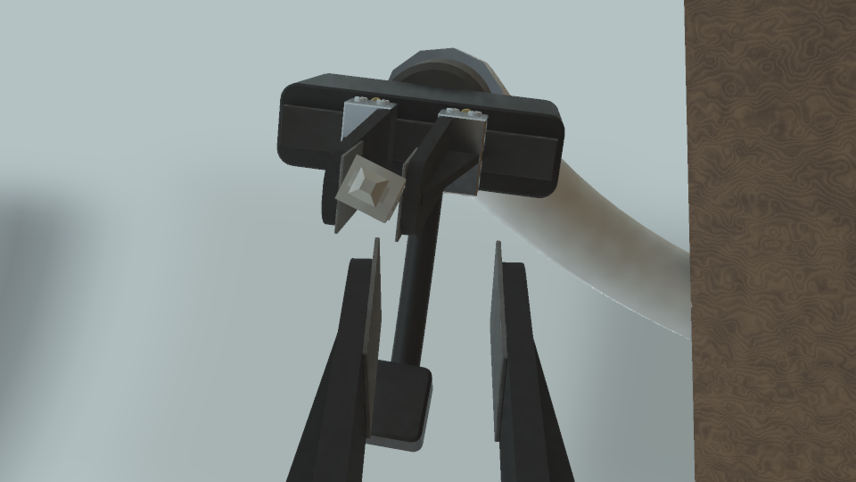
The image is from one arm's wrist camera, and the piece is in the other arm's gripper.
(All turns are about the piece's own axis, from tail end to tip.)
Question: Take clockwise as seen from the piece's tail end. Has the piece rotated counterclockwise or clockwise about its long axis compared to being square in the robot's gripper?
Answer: counterclockwise
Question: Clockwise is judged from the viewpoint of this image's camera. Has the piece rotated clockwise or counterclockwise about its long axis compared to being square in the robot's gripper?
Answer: clockwise
